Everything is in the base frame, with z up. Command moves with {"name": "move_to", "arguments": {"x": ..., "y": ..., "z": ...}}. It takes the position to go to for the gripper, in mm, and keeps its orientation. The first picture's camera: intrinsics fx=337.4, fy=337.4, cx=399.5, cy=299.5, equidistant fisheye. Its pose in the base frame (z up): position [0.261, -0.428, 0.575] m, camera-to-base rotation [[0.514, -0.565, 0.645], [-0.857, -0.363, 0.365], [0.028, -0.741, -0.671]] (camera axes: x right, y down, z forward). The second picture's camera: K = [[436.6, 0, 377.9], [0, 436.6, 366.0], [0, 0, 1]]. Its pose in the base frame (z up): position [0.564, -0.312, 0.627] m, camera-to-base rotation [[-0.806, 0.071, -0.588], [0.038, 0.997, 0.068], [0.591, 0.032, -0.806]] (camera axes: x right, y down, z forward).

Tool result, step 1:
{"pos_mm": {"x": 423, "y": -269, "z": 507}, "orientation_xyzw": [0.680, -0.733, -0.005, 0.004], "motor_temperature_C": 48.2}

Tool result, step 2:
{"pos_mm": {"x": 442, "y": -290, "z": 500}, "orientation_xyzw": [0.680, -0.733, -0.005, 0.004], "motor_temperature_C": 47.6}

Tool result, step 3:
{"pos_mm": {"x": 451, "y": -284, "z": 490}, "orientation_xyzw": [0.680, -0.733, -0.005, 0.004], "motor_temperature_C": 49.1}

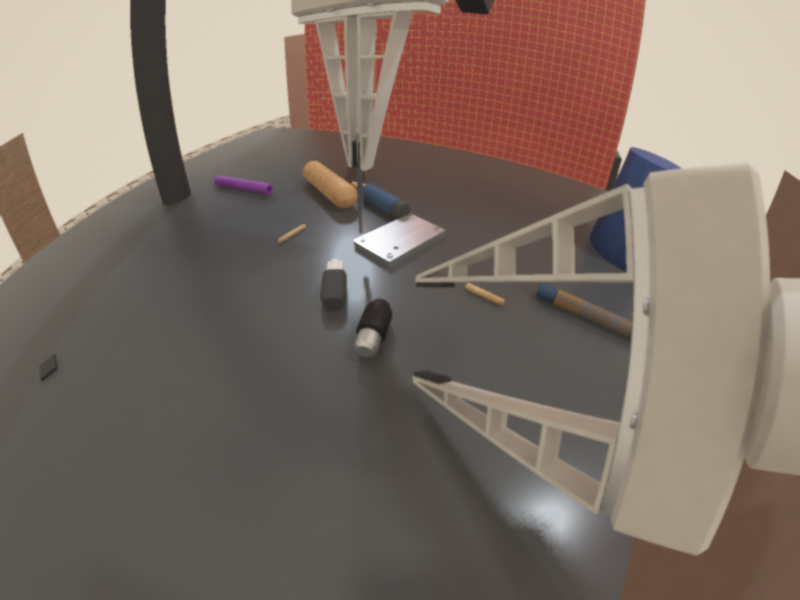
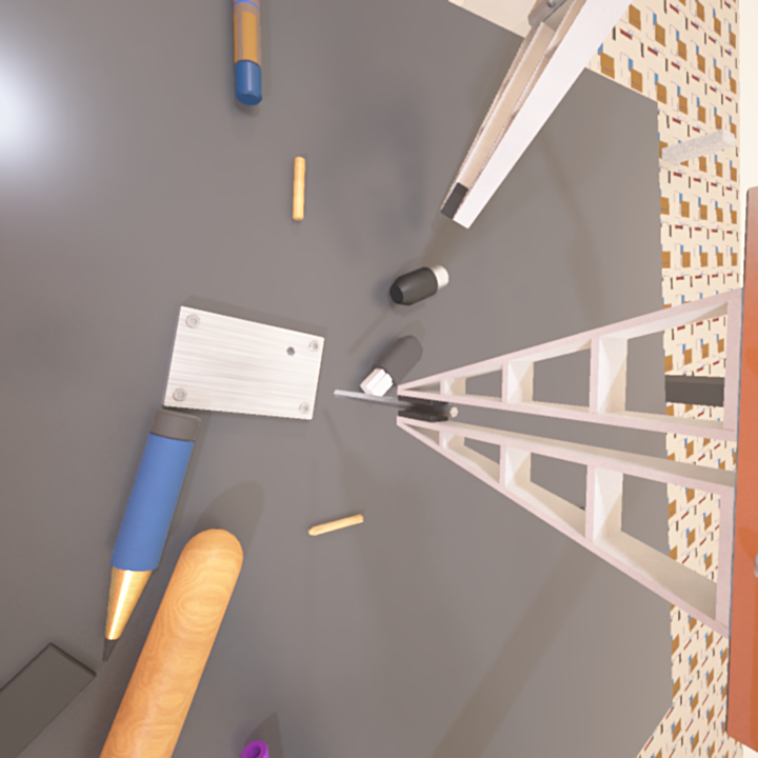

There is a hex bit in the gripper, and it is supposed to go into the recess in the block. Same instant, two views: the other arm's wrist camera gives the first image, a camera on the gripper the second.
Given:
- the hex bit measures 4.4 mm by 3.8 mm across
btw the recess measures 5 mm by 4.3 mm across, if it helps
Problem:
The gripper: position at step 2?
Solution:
{"x": 442, "y": -290, "z": 500}
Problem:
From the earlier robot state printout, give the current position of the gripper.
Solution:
{"x": 451, "y": -284, "z": 490}
